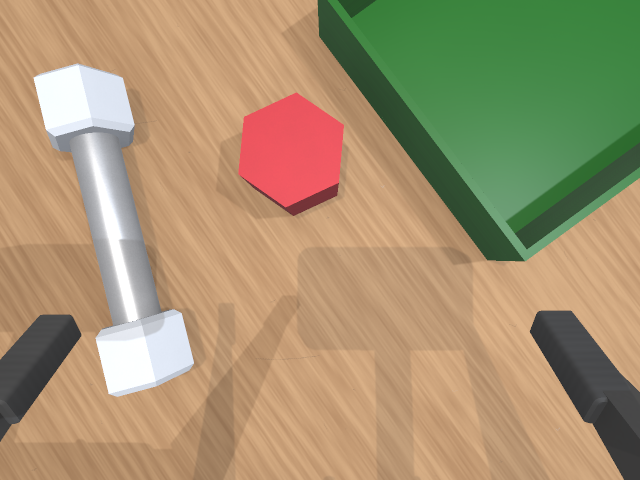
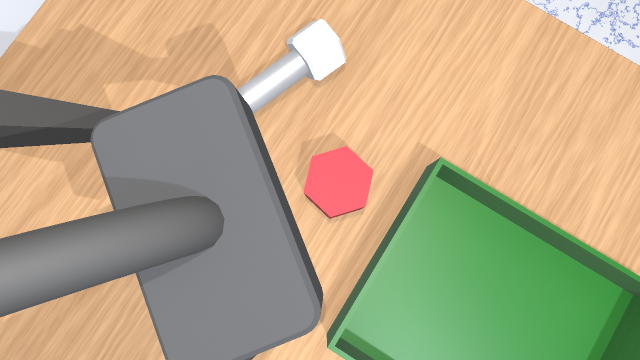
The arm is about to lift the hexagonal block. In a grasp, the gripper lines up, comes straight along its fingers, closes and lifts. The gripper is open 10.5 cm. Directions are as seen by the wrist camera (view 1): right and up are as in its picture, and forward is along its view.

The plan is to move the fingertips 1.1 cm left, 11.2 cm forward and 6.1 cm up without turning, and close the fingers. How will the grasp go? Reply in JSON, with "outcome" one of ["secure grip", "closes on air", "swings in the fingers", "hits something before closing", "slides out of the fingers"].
{"outcome": "secure grip"}

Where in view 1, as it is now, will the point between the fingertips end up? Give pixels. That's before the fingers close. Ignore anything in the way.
(291, 159)
